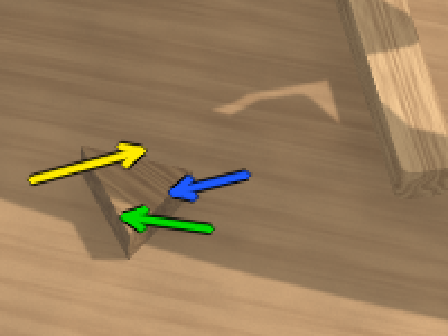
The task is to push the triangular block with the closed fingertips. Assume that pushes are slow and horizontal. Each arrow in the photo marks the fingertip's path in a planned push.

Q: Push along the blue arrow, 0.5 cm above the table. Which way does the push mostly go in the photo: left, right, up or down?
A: left

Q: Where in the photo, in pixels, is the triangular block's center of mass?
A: (133, 196)

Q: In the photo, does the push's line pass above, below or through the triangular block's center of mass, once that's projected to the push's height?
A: Through it

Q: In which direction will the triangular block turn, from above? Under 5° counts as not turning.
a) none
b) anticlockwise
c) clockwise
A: a
